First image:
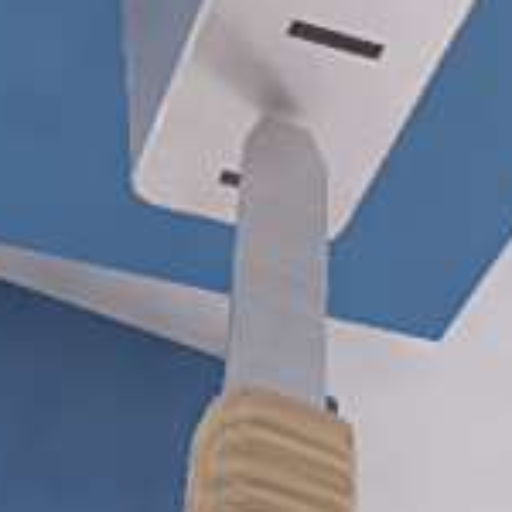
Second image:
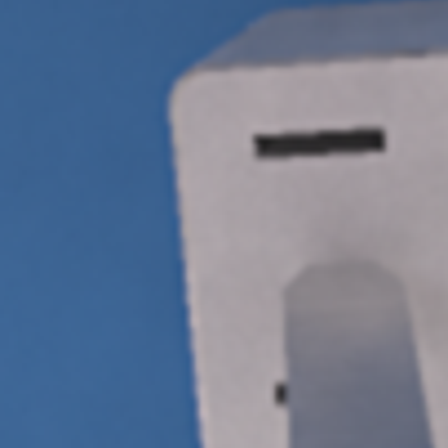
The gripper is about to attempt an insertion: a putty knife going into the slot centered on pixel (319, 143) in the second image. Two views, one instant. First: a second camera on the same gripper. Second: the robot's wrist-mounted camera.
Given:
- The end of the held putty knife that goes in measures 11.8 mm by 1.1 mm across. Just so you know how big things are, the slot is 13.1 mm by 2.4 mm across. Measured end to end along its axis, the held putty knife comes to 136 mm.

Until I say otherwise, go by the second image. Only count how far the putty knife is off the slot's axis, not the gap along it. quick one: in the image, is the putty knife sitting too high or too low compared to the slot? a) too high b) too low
b

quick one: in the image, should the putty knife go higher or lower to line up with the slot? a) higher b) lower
a

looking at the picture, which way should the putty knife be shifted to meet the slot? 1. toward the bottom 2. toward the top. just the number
2

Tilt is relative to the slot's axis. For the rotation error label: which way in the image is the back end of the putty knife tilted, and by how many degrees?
Right, 10.1°

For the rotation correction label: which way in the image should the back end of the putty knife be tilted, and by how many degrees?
Left, 10.1°

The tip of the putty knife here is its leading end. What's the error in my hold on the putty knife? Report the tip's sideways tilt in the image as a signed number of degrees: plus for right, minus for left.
-10.1°

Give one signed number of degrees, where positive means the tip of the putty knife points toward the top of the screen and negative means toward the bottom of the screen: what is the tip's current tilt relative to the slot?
5.6

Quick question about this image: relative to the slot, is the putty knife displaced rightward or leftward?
It's displaced rightward.

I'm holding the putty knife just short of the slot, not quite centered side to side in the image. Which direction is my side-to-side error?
Rightward.

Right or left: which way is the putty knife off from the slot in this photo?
It's off to the right.
